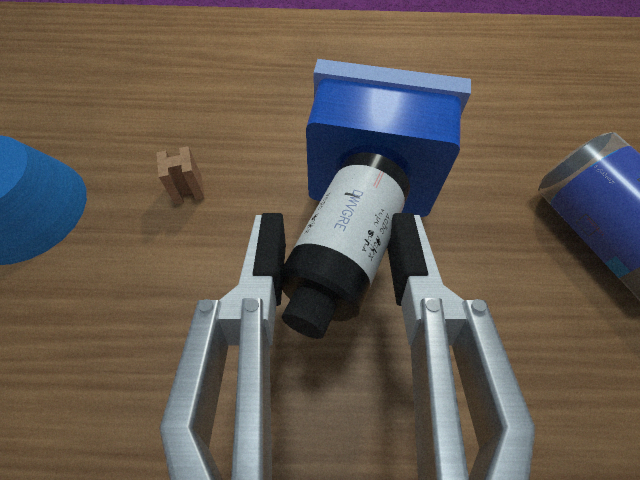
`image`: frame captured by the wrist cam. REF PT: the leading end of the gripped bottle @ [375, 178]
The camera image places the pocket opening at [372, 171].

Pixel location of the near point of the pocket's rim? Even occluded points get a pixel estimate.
[376, 148]

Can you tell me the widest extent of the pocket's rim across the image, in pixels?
69

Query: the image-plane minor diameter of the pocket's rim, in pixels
44

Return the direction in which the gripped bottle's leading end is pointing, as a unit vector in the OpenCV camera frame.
[0.41, -0.76, 0.50]

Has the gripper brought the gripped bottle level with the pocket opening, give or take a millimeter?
No

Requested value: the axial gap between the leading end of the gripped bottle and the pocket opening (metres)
0.0143

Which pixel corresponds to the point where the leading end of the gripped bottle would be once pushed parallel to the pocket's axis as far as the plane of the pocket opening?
[378, 156]

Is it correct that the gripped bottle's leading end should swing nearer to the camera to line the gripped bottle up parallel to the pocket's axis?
Yes

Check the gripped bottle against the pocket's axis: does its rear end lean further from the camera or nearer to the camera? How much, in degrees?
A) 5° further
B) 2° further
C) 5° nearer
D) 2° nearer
C

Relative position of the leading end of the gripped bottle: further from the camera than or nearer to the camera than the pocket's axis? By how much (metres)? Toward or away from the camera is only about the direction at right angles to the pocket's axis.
0.0126 m nearer

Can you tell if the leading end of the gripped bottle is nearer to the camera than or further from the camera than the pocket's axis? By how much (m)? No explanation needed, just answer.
0.0126 m nearer

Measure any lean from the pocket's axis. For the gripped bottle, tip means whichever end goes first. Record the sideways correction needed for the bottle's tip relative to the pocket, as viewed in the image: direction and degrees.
Left, 13°

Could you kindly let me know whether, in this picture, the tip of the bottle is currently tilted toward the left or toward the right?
The tip is tilted toward the right.
